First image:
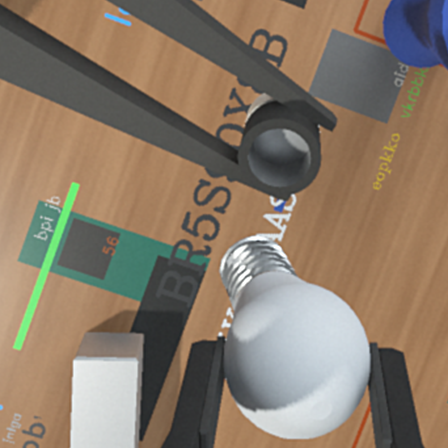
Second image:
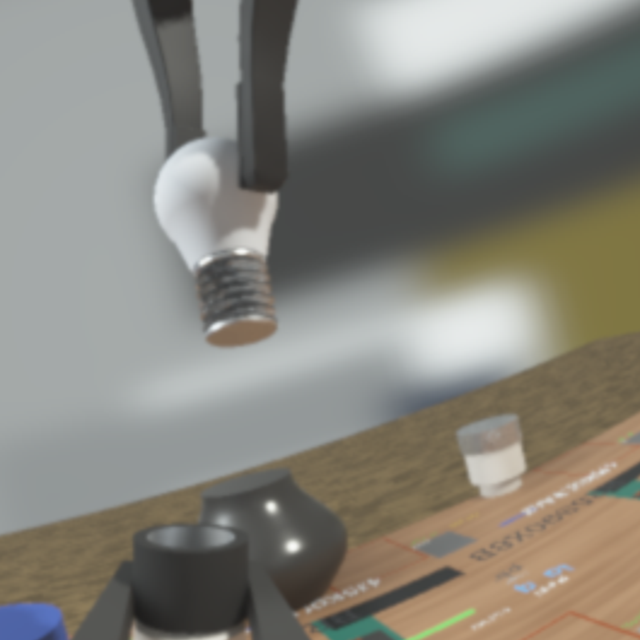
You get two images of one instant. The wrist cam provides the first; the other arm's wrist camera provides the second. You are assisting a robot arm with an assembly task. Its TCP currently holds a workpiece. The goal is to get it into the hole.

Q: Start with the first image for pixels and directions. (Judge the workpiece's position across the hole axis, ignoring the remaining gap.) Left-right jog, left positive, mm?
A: -2.9 mm
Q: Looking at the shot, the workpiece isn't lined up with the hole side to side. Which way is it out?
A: Left
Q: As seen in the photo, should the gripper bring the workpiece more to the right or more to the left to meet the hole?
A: It should bring it more to the right.
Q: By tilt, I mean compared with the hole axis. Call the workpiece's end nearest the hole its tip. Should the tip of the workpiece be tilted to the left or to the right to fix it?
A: The tip should be tilted to the right.
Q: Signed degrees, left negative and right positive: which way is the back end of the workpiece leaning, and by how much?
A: +19°
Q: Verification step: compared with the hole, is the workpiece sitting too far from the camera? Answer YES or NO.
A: YES
